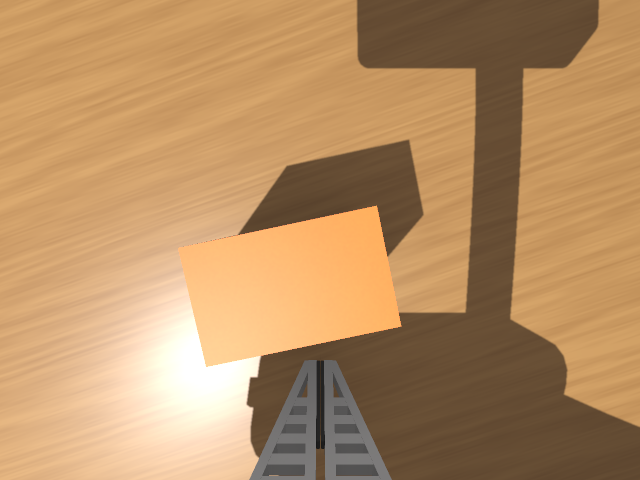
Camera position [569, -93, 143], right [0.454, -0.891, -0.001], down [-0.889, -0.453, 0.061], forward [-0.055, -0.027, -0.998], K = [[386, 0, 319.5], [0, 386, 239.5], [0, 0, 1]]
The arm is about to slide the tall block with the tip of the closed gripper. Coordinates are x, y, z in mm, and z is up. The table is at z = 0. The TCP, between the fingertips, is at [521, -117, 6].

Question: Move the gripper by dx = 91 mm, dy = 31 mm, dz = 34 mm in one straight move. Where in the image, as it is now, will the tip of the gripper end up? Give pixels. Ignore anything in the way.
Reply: [373, 60]

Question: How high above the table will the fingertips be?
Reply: 39 mm

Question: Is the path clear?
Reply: No.

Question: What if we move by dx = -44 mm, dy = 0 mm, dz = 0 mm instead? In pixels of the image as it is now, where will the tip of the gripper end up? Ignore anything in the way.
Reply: [266, 466]
